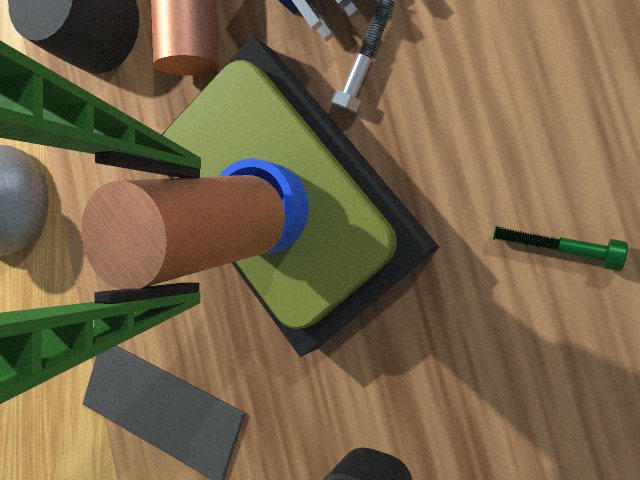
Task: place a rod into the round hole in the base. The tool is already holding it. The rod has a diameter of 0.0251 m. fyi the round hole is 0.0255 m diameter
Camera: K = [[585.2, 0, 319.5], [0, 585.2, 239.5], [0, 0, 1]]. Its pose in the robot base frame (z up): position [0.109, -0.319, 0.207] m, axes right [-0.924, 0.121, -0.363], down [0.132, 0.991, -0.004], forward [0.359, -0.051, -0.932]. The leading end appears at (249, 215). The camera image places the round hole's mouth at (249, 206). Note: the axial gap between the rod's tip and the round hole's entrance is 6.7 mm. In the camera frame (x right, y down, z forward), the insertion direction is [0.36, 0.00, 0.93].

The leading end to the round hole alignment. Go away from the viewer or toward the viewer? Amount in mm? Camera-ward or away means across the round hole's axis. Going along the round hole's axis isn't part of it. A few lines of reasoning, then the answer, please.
Leading end at (249, 215), round hole at (249, 206)
Gap along the axis ≈ 6.7 mm
Pushed straight in, it lands at (259, 216)
Its miss has a component of 10.9 px toward the viewer
Scale that way ≈ 2.76 px/mm
Offset = 10.9 / 2.76 = 3.9 mm
=> 3.9 mm away

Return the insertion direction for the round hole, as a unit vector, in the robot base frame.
[0.00, 0.00, -1.00]

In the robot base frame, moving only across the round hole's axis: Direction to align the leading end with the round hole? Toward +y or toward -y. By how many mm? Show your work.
Move toward the bottom of the picture ≈ -3.0 mm, along [0.24, 0.97, 0.00]
Move away from the viewer ≈ 3.9 mm, along [0.97, -0.24, 0.00]
y: -3.0 × 0.97 + 3.9 × -0.24 = -3.8 mm
=> 3.8 mm -y

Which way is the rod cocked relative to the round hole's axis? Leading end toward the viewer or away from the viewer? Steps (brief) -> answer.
If it were straight, the rod would be seen about 28° from end-on
It's seen about 32° from end-on
Its tail end leans 32 - 28 = 4° away from the viewer, so its leading end points toward the viewer
=> Toward

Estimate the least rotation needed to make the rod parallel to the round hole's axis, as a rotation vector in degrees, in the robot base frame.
[7, -5, 0]

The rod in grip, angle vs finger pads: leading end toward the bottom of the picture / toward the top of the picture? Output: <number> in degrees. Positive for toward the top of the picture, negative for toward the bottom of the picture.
7

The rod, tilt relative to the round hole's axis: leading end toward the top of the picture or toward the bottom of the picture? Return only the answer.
Up

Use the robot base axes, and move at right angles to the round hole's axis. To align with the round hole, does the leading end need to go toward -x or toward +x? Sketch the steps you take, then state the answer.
Move toward the bottom of the picture ≈ -3.0 mm, along [0.24, 0.97, 0.00]
Move away from the viewer ≈ 3.9 mm, along [0.97, -0.24, 0.00]
x: -3.0 × 0.24 + 3.9 × 0.97 = 3.1 mm
=> +x

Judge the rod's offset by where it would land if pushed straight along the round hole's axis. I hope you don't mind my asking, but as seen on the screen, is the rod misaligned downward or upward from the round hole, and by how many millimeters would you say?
Downward, 3.0 mm

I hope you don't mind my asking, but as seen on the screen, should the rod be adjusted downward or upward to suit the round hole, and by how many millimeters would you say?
Upward, 3.0 mm

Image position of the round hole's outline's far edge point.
(215, 202)

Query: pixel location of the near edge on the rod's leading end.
(284, 219)

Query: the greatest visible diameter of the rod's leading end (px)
81

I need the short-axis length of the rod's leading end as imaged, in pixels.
68

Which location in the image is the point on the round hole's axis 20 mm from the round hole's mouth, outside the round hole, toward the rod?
(216, 202)

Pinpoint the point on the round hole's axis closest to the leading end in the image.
(239, 204)
